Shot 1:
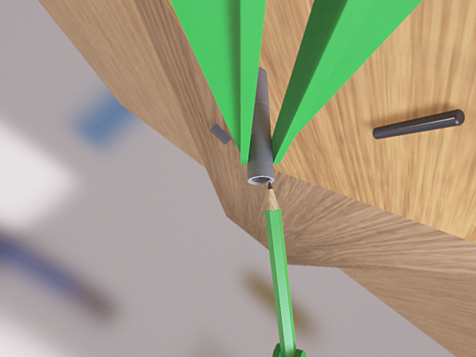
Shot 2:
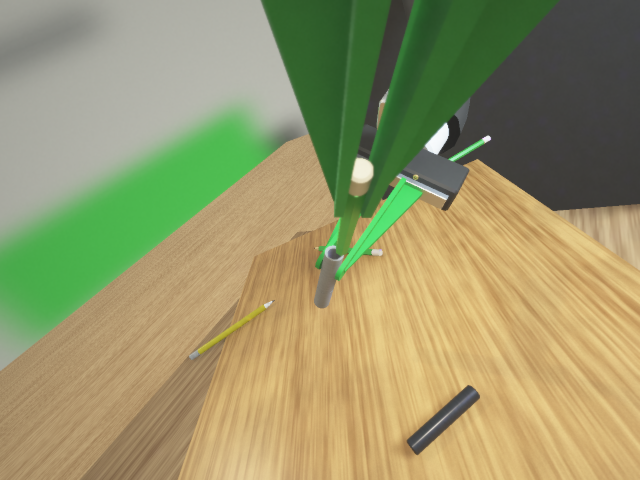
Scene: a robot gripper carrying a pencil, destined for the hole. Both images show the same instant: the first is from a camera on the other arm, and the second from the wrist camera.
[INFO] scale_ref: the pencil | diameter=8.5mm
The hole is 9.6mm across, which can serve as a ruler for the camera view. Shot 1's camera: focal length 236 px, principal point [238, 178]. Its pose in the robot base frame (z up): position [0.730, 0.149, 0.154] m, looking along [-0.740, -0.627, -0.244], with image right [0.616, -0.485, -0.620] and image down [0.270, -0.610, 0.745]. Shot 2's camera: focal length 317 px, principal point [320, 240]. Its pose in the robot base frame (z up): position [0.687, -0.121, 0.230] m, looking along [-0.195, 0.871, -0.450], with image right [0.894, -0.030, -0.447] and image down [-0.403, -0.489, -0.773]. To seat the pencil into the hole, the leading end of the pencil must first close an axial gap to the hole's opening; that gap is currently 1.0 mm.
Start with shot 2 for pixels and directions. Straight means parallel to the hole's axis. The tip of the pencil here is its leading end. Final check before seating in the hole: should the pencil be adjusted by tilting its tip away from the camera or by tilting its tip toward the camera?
It should be adjusted by tilting its tip 26° toward the camera.
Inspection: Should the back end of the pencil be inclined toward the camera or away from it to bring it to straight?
The back end should be inclined 26° away from the camera.
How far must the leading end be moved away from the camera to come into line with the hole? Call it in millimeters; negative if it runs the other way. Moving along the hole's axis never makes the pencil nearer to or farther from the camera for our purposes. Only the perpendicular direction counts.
0.4
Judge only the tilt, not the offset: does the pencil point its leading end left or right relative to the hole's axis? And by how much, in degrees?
Right, 1 degree
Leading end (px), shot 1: [269, 182]
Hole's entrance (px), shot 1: [260, 180]
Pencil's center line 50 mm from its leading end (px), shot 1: [280, 276]
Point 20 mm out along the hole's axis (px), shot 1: [262, 219]
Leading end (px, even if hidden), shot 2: [340, 254]
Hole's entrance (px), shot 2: [334, 253]
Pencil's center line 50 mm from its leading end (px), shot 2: [345, 234]
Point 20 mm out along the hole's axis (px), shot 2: [339, 234]
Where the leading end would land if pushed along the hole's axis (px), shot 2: [340, 255]
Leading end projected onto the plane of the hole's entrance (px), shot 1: [269, 180]
